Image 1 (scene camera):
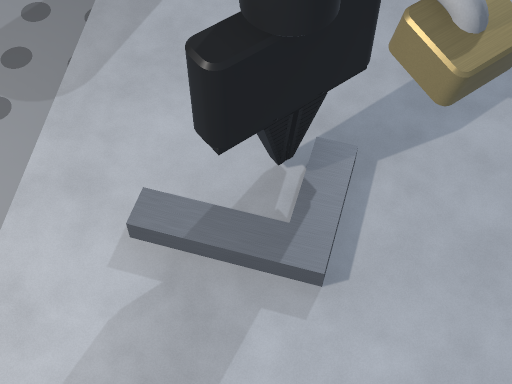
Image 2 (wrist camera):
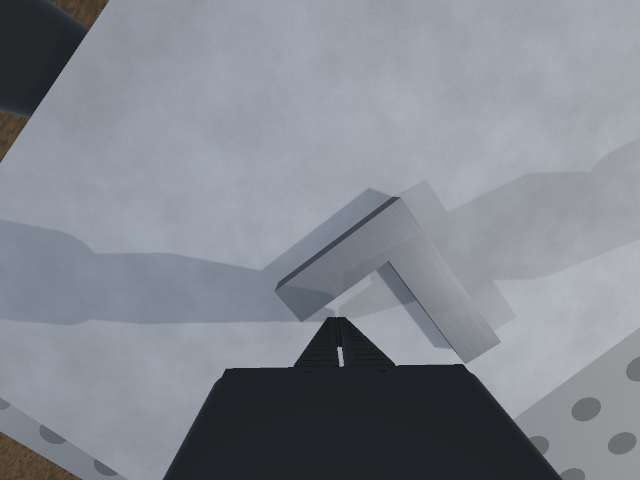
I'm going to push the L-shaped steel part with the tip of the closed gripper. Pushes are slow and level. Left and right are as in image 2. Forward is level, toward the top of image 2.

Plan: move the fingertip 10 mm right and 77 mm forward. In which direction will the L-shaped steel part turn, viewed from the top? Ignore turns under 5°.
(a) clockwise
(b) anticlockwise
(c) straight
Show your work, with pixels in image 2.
The push goes from [336, 322] to [353, 211].
In image 2, it goes mostly up.
The center of mass is at [393, 278].
The push's line passes left of the center of mass.
Pushing up, left of the center of mass, turns it clockwise.
Answer: a

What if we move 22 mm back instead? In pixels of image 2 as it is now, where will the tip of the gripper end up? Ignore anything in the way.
[335, 350]
